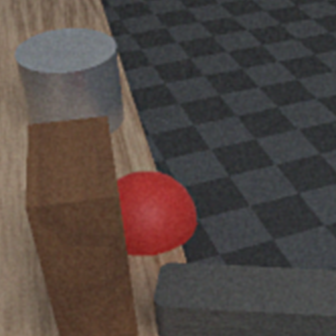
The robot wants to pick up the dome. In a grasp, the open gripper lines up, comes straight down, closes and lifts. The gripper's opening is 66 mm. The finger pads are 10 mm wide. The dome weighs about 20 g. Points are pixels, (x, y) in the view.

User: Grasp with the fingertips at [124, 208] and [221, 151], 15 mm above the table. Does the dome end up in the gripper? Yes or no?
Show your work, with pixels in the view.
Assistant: Way in: a finger hits the dome at [124, 197].
Answer: No
